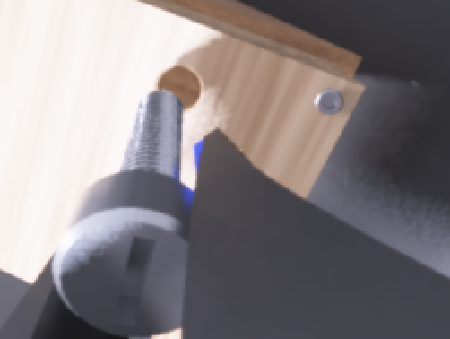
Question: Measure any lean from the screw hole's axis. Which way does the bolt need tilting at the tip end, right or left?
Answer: Right
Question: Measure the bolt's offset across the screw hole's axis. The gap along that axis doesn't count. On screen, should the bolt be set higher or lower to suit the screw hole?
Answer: higher
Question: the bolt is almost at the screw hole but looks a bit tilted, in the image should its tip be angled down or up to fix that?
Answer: its tip should be angled down.
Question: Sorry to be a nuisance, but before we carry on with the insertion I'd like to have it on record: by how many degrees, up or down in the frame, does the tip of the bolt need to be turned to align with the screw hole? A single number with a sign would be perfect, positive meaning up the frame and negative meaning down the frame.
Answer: -5°
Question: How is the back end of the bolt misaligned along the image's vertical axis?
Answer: Tilted down
